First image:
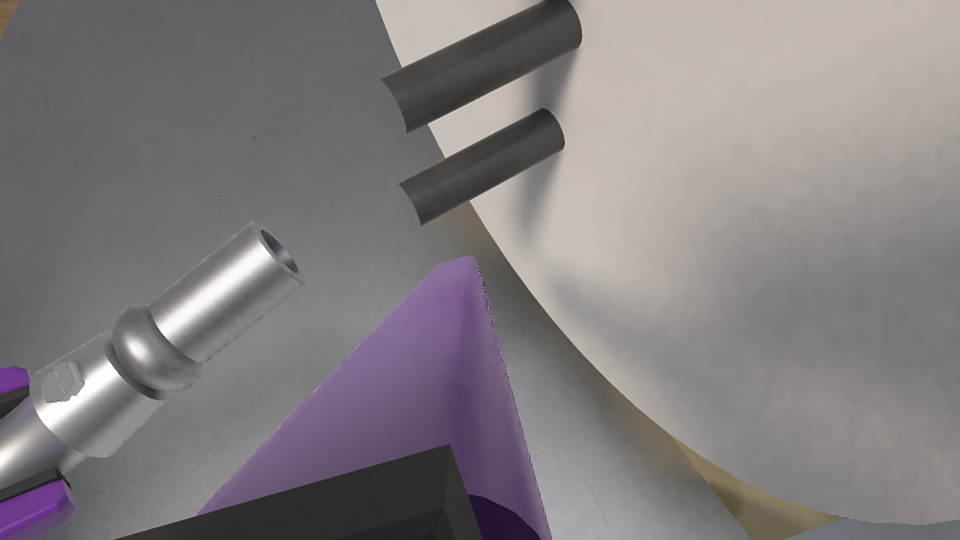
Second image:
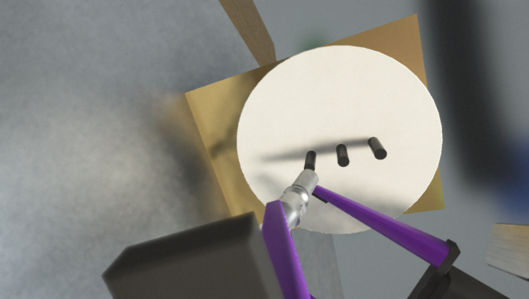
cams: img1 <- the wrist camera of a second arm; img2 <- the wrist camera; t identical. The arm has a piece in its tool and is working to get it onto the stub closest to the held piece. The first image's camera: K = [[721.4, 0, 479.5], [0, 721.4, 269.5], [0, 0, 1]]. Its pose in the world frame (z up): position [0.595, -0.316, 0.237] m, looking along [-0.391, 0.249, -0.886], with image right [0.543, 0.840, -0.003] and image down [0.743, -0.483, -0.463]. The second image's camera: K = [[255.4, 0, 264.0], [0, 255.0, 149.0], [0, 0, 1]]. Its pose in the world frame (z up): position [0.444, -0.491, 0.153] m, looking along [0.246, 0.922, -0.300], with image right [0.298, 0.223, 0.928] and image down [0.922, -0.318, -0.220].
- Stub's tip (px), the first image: (407, 206)
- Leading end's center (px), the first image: (280, 251)
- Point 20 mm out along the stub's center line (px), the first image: (314, 255)
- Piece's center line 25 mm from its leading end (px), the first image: (172, 337)
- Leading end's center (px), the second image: (309, 177)
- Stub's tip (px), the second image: (309, 168)
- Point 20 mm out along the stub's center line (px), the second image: (307, 178)
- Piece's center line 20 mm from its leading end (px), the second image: (300, 191)
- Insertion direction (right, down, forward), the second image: [0.22, -0.32, 0.92]
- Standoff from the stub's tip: 25.0 mm
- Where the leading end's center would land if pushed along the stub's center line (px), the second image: (311, 165)
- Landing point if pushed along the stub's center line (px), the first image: (399, 189)
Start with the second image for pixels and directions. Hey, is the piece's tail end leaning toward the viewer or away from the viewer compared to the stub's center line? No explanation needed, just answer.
Away
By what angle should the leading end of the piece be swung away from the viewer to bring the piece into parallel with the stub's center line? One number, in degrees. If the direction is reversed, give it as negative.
8
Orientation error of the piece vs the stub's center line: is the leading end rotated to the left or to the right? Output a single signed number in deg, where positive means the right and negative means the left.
14
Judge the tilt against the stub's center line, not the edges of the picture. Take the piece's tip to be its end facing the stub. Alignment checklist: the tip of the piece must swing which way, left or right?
left
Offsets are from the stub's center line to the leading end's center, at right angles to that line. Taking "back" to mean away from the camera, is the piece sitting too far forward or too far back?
too far forward
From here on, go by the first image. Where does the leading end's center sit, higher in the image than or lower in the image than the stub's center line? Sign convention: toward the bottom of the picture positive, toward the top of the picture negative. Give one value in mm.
-3.5
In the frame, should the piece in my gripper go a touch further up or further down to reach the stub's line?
down
